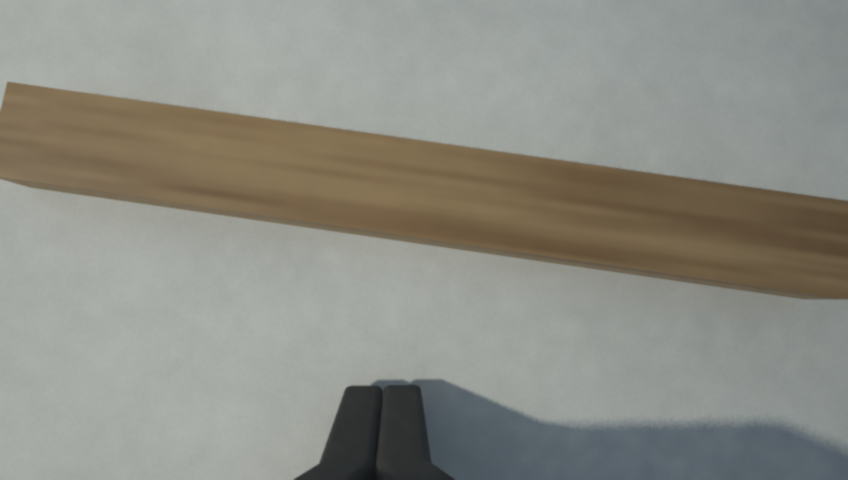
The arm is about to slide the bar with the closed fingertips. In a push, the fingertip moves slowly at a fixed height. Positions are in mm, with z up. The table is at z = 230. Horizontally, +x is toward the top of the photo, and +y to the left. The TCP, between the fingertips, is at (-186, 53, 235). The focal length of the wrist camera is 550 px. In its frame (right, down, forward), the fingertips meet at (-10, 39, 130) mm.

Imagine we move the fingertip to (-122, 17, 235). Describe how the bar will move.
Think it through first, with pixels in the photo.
The push goes from (383, 404) to (531, 140).
In the photo, it goes mostly up.
The center of mass is at (420, 194).
The push's line passes right of the center of mass.
Pushing up, right of the center of mass, turns it counterclockwise.
Answer: It slides, and turns counterclockwise by about 20° (seen from above).
